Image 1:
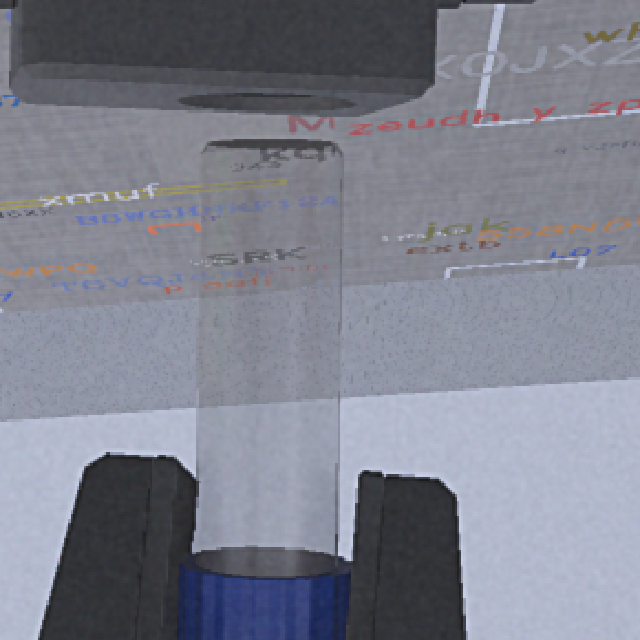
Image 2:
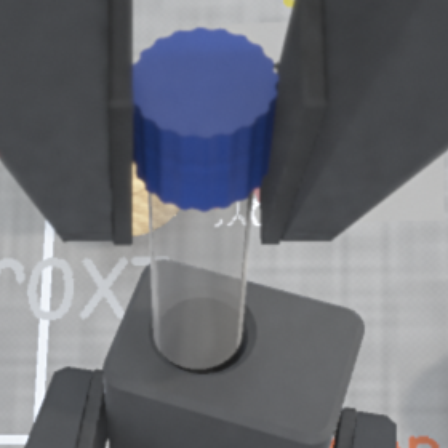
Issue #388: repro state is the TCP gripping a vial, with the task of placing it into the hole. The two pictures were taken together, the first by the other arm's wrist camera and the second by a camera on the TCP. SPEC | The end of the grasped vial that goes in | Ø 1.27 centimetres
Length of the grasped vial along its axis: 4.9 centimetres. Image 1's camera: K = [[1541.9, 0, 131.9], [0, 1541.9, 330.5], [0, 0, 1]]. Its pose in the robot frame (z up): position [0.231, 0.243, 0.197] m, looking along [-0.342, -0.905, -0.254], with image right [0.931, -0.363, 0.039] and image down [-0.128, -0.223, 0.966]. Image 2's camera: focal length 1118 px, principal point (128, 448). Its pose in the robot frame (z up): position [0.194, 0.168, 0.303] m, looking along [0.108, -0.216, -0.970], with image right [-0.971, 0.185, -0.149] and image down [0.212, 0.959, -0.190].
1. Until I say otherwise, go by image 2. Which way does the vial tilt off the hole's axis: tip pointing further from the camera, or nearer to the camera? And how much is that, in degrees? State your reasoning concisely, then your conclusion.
Tip at (197, 335)
30 mm back along its center line: (200, 198)
If it were straight, that would be at (205, 198)
The difference has a component of 0.4 px nearer to the camera
At about 6.49 px/mm, that's 0.4 / 6.49 = 0.1 mm
Its rear end leans asin(0.1 / 30) = 0° that way
=> 0 degrees

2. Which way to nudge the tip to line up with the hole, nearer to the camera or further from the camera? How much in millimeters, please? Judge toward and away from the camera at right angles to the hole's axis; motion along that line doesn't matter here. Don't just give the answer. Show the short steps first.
Image 2: tip at (197, 335), hole at (202, 330)
Image 1: tip at (271, 143), hole at (266, 102)
Let g be the gap along the axis, d the offset away from image 2's camera, and s the offset to the right in image 2
s ≈ -0.7 mm
In image 2 it looks -0.7 mm out along the axis: 0.55 g + 0.83 d = -0.7
In image 1 it looks 3.6 mm out along the axis: 0.99 g + 0.1 d = 3.6
Solving: g = 4.0 mm, d = -3.5 mm
=> Further, 3.5 mm

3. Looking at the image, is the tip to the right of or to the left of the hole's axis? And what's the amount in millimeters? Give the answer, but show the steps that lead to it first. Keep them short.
Tip at (197, 335), hole at (202, 330)
Gap along the axis ≈ 3.9 mm
Pushed straight in, it lands at (196, 349)
Its miss has a component of 5.0 px to the left
Scale that way ≈ 6.75 px/mm
Offset = 5.0 / 6.75 = 0.7 mm
=> Left, 0.7 mm

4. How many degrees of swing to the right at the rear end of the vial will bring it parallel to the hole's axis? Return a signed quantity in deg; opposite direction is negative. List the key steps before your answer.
Tip at (197, 335)
30 mm back along its center line: (200, 198)
If it were straight, that would be at (205, 198)
The difference has a component of 4.9 px to the left
At about 8.28 px/mm, that's 4.9 / 8.28 = 0.6 mm
Its rear end leans asin(0.6 / 30) = 1° that way, so its tip points to the right
=> 1

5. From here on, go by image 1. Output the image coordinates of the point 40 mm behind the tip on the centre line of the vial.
(265, 593)

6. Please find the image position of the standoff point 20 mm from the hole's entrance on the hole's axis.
(259, 324)

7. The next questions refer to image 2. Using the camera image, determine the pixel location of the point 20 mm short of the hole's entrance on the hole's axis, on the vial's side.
(208, 247)

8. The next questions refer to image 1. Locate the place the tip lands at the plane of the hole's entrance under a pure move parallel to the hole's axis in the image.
(273, 99)

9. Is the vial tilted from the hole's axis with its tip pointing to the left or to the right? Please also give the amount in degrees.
Left, 1 degree
